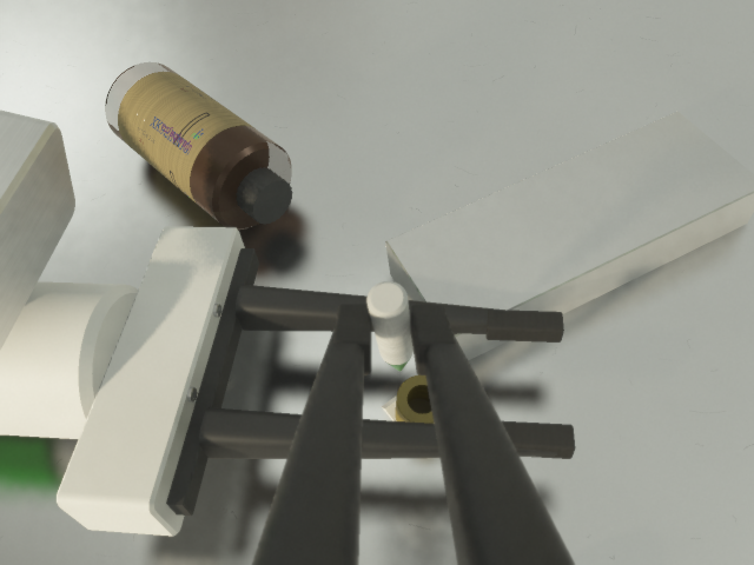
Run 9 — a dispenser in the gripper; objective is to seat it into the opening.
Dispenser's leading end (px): (400, 368)
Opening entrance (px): (422, 399)
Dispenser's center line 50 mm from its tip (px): (387, 301)
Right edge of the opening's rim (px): (437, 401)
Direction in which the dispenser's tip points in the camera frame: [0.09, 0.43, 0.90]
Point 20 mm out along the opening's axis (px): (425, 381)
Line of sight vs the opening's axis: 17°
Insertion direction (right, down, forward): [0.00, 0.45, 0.89]
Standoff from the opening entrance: 32.7 mm
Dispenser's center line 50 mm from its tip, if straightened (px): (406, 297)
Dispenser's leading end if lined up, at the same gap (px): (428, 367)
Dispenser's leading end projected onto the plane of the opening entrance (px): (397, 399)
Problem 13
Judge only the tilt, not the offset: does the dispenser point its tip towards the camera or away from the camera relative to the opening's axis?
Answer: Away
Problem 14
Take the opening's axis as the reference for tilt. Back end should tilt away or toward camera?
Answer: away
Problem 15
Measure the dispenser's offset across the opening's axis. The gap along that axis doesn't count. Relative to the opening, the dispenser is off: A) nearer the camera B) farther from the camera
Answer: A
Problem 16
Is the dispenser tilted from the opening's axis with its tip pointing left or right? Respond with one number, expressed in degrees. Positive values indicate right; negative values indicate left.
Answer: 5
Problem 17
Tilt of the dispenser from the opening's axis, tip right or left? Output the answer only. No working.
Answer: Right
